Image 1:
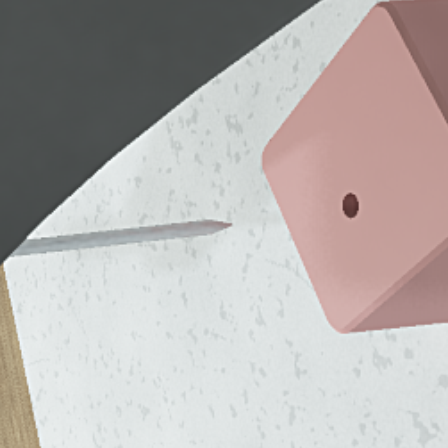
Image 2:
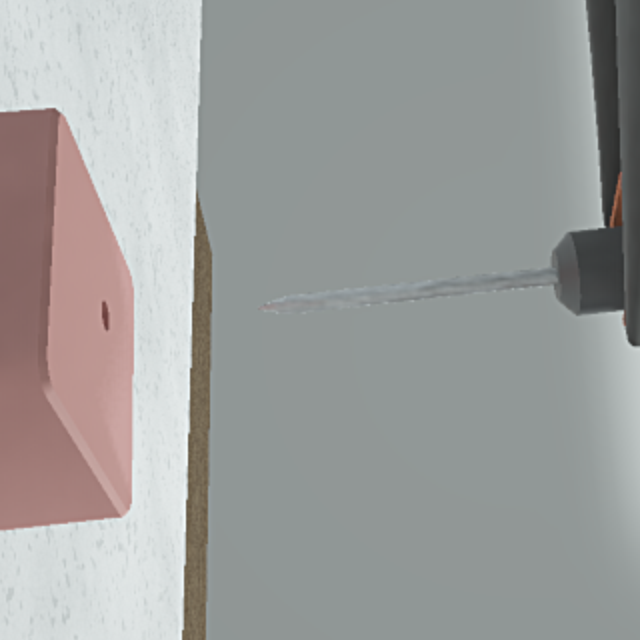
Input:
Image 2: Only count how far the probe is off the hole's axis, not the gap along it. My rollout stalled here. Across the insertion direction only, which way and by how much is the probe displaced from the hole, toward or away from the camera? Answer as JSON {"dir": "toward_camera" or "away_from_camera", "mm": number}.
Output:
{"dir": "away_from_camera", "mm": 2}

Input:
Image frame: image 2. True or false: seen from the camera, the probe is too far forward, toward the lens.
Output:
False

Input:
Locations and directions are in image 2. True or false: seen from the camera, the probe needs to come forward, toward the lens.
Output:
True

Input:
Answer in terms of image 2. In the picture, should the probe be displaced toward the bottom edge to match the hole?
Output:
No

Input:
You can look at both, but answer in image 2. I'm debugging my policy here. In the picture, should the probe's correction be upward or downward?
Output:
Upward
